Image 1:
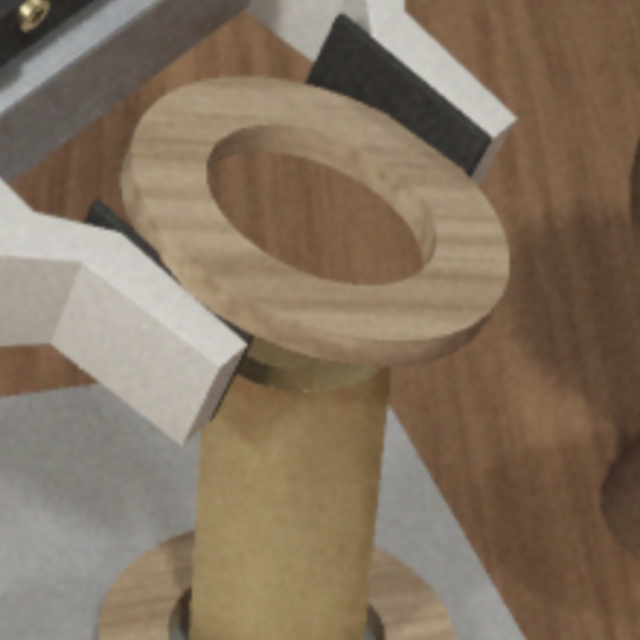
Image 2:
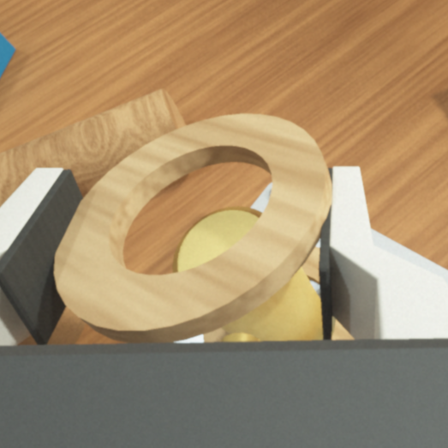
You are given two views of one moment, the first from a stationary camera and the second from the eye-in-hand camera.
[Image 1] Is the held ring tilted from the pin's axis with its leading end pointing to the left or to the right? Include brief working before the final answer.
Leading end at (308, 230)
10 mm back along its center line: (336, 171)
If it were straight, that would be at (314, 165)
The difference has a component of 22.8 px to the right
At about 7.9 px/mm, that's 22.8 / 7.9 = 2.9 mm
Its top leans asin(2.9 / 10) = 17° that way, so its leading end points to the left
Final answer: Left
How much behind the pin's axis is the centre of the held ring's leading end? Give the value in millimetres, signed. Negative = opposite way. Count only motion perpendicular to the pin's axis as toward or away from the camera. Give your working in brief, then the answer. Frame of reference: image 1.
Image 1: leading end at (308, 230), pin at (300, 323)
Image 2: leading end at (202, 220), pin at (225, 253)
Let g be the gap along the axis, d the offset away from image 1's camera, and s the offset to the right in image 1
s ≈ 0.1 mm
In image 1 it looks 12.1 mm out along the axis: 0.81 g + 0.58 d = 12.1
In image 2 it looks 0.9 mm across the axis (right is positive): -0.99 d + 0.13 s = 0.9
Solving: g = 15.6 mm, d = -0.9 mm
Final answer: -0.9
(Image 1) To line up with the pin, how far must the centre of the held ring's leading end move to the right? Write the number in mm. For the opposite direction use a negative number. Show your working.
Leading end at (308, 230), pin at (300, 323)
Gap along the axis ≈ 15.6 mm
Pushed straight on, it lands at (301, 327)
Its miss has a component of 0.7 px to the right
Scale that way ≈ 7.57 px/mm
Offset = 0.7 / 7.57 = 0.1 mm
Final answer: -0.1
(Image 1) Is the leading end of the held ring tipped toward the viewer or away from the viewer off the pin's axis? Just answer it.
Away
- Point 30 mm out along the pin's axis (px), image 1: (315, 132)
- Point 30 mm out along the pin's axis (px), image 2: (165, 186)
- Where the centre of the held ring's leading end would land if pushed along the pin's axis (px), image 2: (228, 251)
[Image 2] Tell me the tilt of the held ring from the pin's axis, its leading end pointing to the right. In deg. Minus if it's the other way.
8
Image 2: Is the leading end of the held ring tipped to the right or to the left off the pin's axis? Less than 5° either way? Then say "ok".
Right
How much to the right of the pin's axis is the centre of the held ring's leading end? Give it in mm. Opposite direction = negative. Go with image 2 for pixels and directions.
0.7
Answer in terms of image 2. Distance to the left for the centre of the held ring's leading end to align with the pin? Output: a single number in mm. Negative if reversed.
0.7
